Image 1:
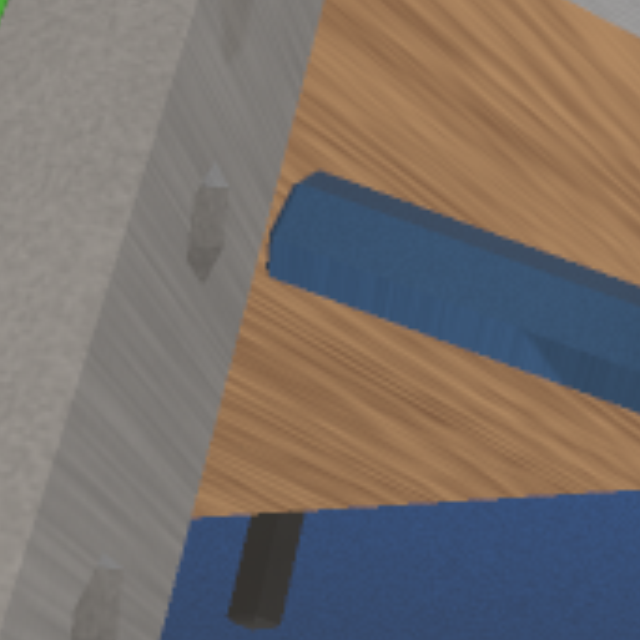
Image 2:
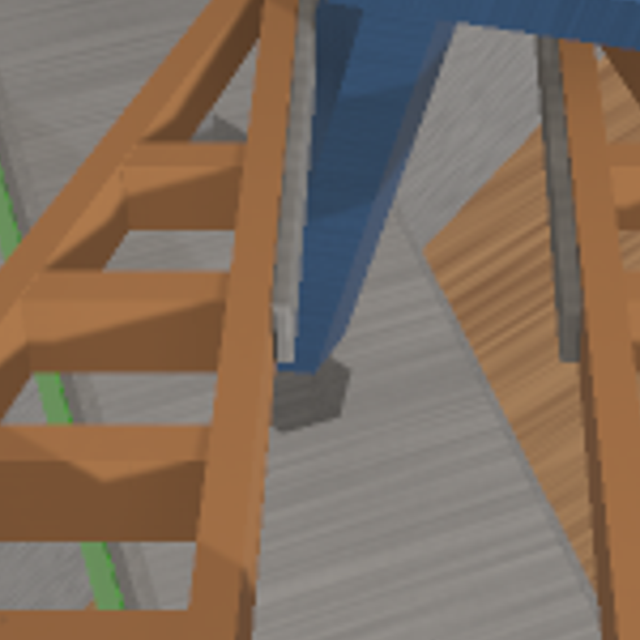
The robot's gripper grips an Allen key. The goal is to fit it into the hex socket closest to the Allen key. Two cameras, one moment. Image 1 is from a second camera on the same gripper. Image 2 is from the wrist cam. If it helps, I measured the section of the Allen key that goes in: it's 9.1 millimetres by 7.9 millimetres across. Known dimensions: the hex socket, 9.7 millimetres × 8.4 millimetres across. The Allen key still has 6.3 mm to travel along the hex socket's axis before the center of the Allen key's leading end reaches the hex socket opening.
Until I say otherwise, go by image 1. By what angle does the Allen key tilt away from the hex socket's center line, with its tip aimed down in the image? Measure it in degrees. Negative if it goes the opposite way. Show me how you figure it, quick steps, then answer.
Tip at x=288, y=220
20 mm back along its center line: x=522, y=306
If it were straight, that would be at x=537, y=237
The difference has a component of 69.3 px down in the image
At about 13.07 px/mm, that's 69.3 / 13.07 = 5.3 mm
Its back end leans asin(5.3 / 20) = 15° that way, so its tip points up in the image
So: -15
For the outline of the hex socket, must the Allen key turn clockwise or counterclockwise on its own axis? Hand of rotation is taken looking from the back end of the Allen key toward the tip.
counterclockwise
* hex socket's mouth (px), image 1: x=208, y=223
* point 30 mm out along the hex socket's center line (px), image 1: x=583, y=249
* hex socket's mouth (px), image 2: x=295, y=386
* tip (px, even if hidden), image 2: x=287, y=330
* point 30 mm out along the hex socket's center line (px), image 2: x=286, y=115
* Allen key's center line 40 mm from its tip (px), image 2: x=385, y=20
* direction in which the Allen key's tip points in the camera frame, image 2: [-0.21, 0.66, 0.72]
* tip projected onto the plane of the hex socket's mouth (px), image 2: x=289, y=381
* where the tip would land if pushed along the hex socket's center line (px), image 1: x=209, y=214
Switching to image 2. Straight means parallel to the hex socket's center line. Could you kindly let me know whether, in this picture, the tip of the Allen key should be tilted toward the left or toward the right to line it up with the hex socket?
The tip should be tilted toward the right.
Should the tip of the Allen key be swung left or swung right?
It should be swung right.
